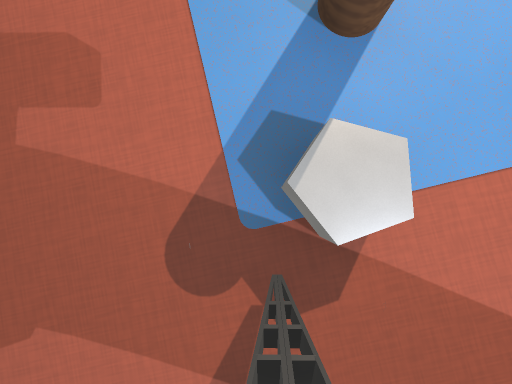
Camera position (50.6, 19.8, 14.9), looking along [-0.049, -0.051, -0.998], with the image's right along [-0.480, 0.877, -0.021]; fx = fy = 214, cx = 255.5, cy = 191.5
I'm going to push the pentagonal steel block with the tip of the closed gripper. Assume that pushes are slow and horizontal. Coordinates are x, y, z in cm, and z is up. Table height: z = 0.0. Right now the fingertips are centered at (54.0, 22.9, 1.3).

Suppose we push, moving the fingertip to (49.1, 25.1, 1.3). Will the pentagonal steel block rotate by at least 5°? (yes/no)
yes

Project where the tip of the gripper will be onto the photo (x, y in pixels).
(345, 225)

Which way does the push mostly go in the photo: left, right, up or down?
right

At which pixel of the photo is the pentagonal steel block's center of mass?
(342, 183)

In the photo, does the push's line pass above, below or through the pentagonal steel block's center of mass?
Below it
